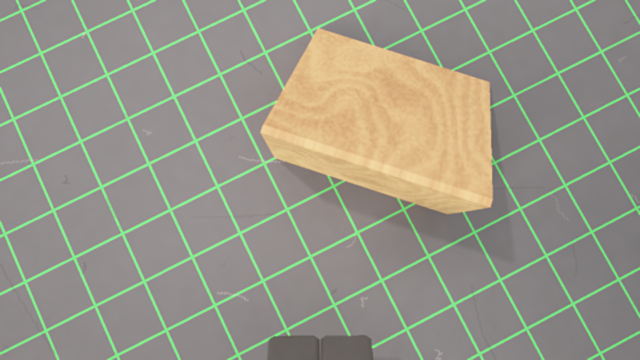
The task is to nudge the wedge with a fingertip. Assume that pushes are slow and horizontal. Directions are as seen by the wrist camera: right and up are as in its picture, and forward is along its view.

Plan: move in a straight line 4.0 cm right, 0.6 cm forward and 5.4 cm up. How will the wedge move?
It slides, and turns counterclockwise by about 40° (seen from above).

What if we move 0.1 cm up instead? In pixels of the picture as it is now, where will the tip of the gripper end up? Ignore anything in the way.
[319, 340]
